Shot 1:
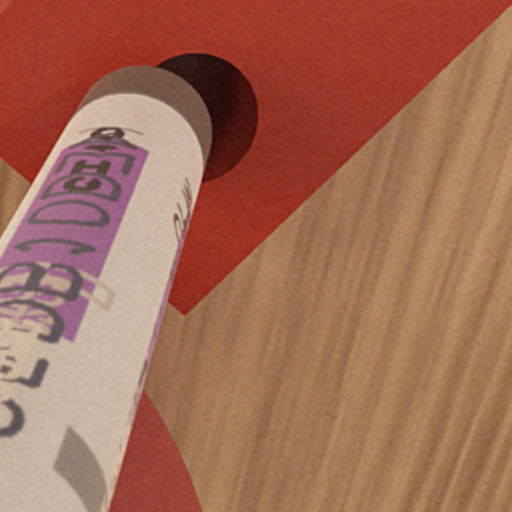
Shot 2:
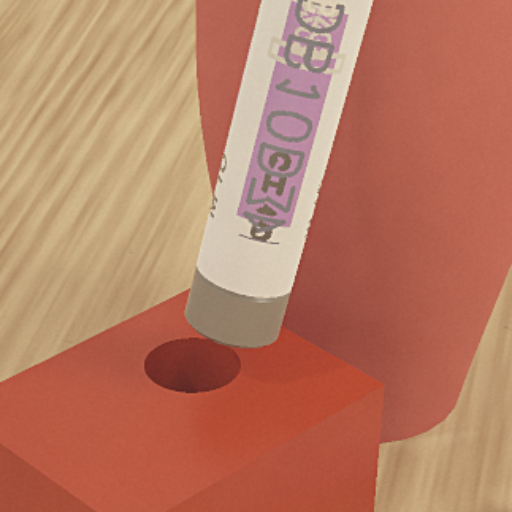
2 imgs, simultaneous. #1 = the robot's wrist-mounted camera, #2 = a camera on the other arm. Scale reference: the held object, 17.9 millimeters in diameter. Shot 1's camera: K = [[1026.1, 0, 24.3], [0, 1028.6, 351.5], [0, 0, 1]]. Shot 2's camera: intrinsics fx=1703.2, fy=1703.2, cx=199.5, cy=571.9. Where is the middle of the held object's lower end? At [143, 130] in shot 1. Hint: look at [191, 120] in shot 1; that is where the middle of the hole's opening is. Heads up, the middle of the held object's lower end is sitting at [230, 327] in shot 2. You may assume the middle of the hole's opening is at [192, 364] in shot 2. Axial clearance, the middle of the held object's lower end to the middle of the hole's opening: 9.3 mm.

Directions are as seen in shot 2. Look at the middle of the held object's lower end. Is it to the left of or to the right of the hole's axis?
Right
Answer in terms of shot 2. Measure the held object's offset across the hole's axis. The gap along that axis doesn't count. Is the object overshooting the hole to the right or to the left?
right
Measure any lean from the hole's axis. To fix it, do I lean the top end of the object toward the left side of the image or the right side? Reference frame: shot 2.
Left side
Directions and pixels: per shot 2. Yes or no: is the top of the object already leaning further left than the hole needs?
no
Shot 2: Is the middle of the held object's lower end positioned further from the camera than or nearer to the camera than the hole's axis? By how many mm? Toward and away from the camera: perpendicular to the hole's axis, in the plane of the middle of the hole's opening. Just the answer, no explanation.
Nearer, 1.6 mm
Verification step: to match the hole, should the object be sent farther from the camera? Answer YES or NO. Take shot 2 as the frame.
YES
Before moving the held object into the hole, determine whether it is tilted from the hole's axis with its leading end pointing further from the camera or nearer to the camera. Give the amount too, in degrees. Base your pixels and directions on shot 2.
Nearer, 7°
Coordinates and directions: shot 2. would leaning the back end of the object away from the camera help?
no
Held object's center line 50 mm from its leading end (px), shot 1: [56, 335]
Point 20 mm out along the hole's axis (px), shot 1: [208, 159]
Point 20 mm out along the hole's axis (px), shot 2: [191, 273]
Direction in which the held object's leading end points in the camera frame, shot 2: [-0.22, 0.81, 0.55]
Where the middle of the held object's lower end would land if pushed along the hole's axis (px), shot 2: [230, 369]
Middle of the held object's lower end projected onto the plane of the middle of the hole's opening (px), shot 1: [139, 113]
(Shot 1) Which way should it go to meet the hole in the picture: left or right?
Right
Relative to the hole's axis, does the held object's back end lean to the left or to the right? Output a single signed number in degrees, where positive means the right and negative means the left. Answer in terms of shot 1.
-12
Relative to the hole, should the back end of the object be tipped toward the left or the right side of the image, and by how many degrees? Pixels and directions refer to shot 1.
Toward the right side, 12 degrees
